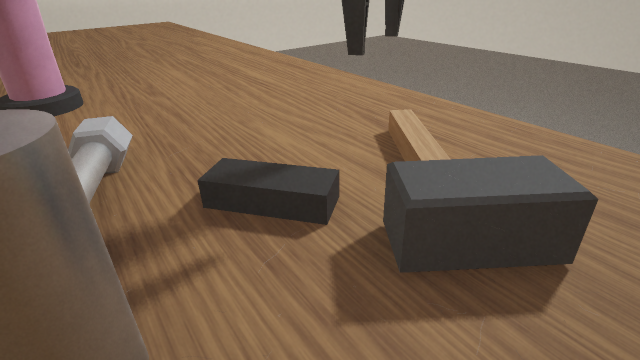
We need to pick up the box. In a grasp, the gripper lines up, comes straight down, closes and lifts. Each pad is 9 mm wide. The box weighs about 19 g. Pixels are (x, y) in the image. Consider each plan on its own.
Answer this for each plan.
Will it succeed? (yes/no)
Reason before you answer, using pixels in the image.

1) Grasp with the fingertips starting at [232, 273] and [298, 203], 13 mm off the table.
Way in: a finger hits the box at [293, 189].
Answer: no

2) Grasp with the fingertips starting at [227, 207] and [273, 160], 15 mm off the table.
Way in: clear.
The fingers overlap it by 7 mm from their tips.
Width at the pads: 36 mm
Once gripped, the pads press on it head-on.
Weight: about 19 g
Center of mass: [270, 188], 14 mm horizontally from the middle of where it's gripped
The pads can hold that.
Answer: yes

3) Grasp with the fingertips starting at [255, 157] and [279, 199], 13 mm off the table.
Way in: a finger hits the box at [285, 187].
Answer: no

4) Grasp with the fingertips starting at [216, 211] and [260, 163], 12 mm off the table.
Way in: clear.
The fingers overlap it by 11 mm from their tips.
Width at the pads: 35 mm
Once gripped, the pads press on it head-on.
Weight: about 19 g
Center of mass: [270, 188], 23 mm horizontally from the middle of where it's gripped
The pads can hold that.
Answer: yes

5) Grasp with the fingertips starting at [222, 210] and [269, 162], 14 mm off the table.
Way in: clear.
The fingers overlap it by 9 mm from their tips.
Width at the pads: 36 mm
Once gripped, the pads press on it head-on.
Weight: about 19 g
Center of mass: [270, 188], 17 mm horizontally from the middle of where it's gripped
The pads can hold that.
Answer: yes
